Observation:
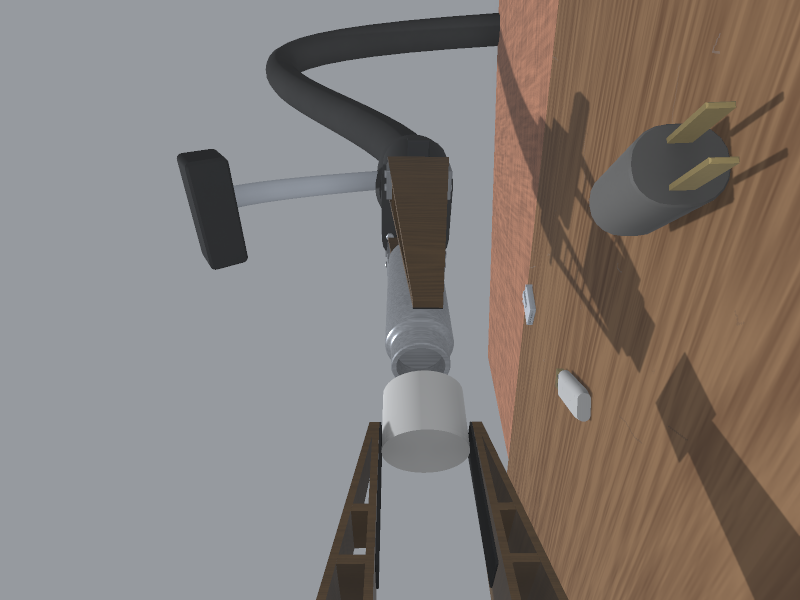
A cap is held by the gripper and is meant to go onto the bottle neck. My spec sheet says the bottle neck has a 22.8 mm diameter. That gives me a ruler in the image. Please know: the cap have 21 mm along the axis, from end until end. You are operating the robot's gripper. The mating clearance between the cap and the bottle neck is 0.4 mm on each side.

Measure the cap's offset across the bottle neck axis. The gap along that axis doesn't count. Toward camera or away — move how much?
2.8 mm away from the camera.
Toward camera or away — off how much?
2.8 mm toward the camera.
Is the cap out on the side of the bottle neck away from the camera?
No
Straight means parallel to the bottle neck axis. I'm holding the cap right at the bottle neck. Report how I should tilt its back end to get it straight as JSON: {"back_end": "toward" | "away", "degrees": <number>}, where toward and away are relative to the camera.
{"back_end": "toward", "degrees": 10}
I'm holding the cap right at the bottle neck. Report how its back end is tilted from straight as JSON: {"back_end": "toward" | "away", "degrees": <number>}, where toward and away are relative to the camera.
{"back_end": "away", "degrees": 10}
